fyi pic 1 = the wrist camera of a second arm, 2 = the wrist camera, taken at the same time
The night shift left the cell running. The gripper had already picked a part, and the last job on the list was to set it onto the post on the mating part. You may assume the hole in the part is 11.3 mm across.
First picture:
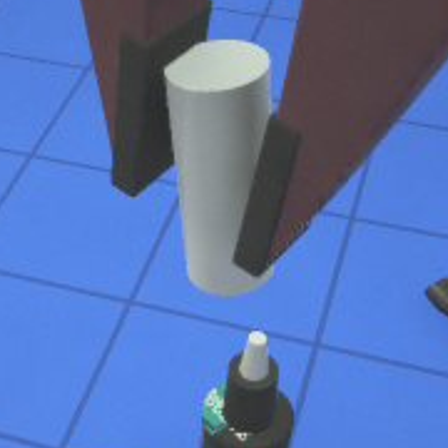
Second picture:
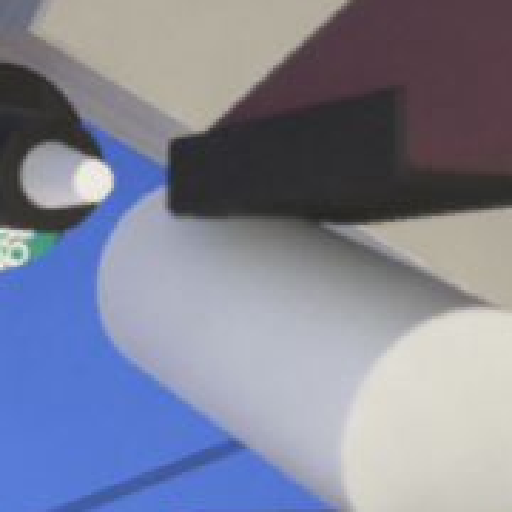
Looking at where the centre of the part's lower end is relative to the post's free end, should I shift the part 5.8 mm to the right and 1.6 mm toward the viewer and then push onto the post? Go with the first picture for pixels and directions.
Not yet. Tilt the part's rear end 7° to the right and 4° toward the viewer, pivoting on its leading end. Then make that move, and push it straight on.
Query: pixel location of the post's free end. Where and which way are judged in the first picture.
(257, 338)
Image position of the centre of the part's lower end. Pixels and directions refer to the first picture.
(230, 268)
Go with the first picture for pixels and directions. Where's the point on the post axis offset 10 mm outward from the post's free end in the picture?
(262, 299)
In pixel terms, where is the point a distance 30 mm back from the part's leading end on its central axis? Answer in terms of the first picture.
(219, 103)
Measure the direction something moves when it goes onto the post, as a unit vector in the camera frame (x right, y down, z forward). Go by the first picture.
[0.03, 0.61, 0.79]
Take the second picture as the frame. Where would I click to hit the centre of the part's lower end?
(190, 277)
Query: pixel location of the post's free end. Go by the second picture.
(93, 181)
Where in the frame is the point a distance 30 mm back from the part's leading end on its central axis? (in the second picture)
(406, 405)
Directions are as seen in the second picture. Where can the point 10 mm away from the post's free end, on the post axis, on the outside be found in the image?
(146, 189)
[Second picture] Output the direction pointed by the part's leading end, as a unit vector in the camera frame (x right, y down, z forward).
[-0.33, -0.27, 0.90]
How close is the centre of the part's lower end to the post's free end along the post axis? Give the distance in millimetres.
15.0 mm
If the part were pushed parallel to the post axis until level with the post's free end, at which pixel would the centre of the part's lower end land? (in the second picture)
(107, 258)
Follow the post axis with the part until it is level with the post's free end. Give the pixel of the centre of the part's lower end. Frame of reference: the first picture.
(225, 328)
